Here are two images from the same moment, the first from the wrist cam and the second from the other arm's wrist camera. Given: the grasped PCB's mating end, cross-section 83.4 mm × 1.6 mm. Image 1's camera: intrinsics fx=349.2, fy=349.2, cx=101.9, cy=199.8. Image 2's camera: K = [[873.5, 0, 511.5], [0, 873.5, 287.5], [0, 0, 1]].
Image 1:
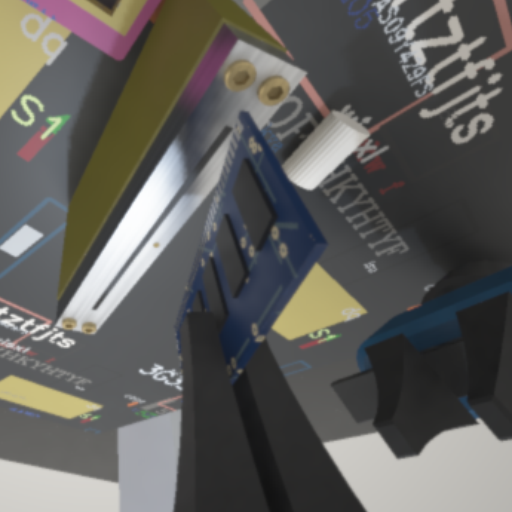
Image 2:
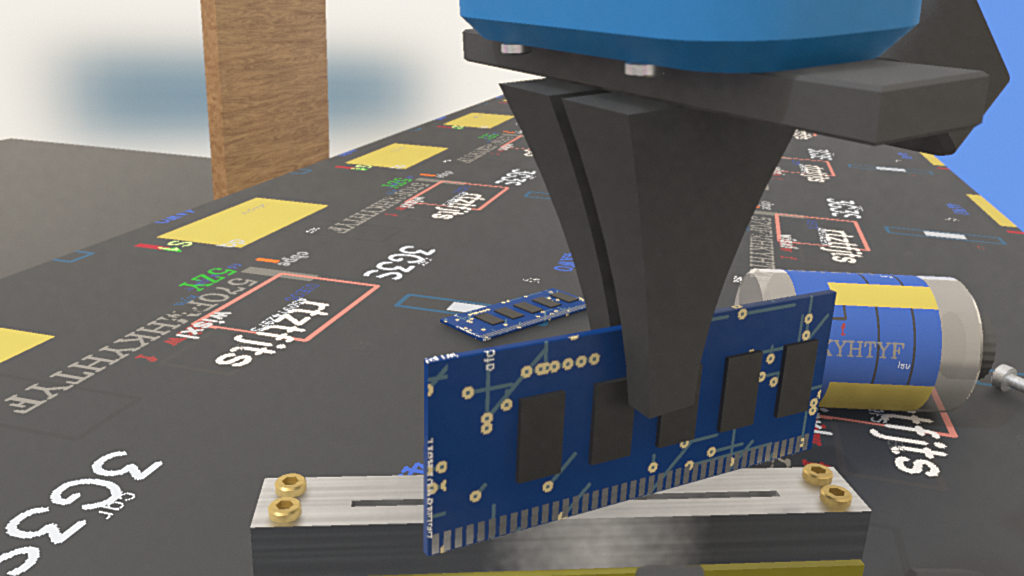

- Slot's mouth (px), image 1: (144, 241)
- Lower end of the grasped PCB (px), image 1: (200, 249)
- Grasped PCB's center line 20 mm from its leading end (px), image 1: (217, 317)
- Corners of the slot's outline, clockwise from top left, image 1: (222, 130), (230, 133), (97, 308), (92, 307)
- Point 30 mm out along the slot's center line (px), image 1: (155, 338)
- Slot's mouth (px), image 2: (571, 498)
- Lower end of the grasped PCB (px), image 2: (639, 495)
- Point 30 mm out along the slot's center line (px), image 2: (581, 355)
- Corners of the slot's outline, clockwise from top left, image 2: (359, 500), (769, 490), (773, 496), (358, 506)
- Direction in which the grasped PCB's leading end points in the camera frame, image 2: [-0.03, 0.95, 0.32]
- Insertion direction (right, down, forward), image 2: [-0.04, 0.95, 0.32]
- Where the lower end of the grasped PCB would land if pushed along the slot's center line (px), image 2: (636, 530)
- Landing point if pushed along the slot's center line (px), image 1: (195, 229)

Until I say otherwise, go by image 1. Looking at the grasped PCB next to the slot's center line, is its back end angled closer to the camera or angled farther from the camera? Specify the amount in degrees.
0 degrees

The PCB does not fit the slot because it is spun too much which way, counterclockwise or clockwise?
counterclockwise

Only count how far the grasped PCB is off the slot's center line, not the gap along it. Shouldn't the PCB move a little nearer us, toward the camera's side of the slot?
No

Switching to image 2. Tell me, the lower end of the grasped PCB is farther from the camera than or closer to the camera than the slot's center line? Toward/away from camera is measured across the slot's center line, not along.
Closer

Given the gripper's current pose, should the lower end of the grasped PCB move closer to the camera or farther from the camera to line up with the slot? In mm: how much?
8 mm farther

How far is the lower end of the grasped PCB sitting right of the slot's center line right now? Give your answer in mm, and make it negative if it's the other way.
13

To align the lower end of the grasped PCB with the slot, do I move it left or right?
Left
